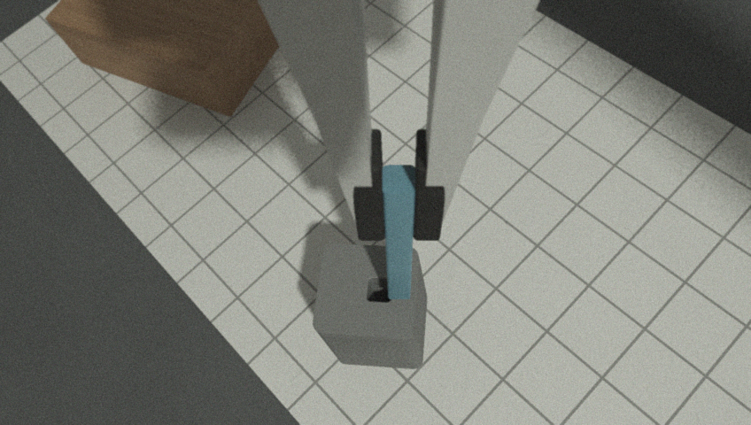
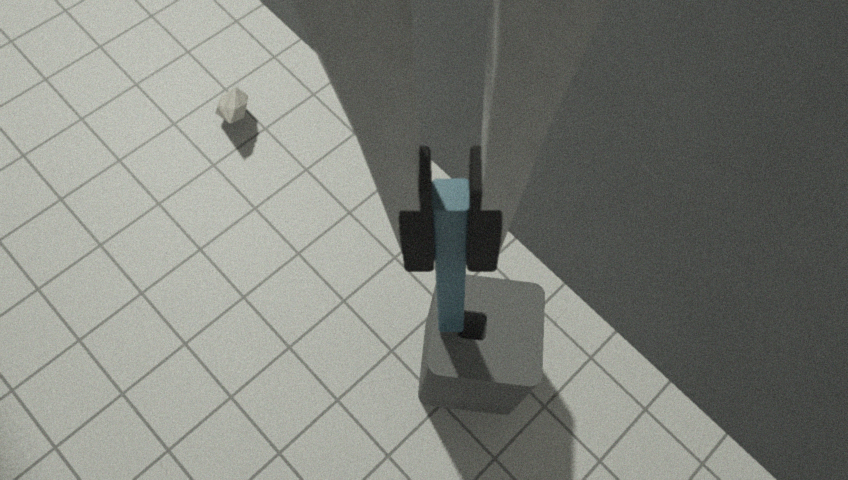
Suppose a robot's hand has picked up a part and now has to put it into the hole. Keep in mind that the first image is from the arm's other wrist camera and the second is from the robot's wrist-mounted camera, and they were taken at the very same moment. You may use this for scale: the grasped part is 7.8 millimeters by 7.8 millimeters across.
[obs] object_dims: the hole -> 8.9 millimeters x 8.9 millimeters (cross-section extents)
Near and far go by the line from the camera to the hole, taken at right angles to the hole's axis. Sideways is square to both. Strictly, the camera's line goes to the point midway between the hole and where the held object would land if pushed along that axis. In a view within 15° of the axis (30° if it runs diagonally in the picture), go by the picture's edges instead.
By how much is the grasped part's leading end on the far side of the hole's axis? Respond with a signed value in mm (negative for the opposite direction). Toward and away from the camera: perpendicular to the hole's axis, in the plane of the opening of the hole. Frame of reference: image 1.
-3.1

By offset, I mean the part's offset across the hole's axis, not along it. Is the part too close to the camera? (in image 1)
Yes.

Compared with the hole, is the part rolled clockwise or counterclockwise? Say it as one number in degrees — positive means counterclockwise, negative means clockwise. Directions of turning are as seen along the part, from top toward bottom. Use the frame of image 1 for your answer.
5

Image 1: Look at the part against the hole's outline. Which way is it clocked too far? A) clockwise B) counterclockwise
B

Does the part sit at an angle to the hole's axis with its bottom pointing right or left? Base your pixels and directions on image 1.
Left

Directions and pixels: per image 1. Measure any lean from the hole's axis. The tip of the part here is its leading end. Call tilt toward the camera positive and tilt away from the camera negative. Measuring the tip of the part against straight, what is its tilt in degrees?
-3°

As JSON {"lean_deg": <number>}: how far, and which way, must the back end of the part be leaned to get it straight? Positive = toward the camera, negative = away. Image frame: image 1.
{"lean_deg": -3}

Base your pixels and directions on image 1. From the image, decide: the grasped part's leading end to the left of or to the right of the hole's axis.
Right
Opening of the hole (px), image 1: (379, 289)
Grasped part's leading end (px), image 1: (399, 288)
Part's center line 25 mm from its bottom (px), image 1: (399, 262)
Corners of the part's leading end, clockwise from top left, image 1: (388, 278), (410, 278), (410, 299), (388, 299)
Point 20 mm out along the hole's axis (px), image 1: (371, 268)
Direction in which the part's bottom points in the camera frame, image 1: [0.03, 0.44, 0.90]
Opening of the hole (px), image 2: (472, 325)
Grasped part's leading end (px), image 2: (450, 320)
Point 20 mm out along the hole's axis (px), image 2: (482, 304)
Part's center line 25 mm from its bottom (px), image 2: (450, 290)
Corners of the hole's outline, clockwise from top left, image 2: (460, 310), (487, 313), (485, 340), (457, 337)
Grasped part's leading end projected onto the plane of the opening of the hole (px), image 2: (449, 322)
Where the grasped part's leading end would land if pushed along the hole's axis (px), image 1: (399, 290)

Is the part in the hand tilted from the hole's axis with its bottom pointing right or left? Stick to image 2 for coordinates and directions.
Right
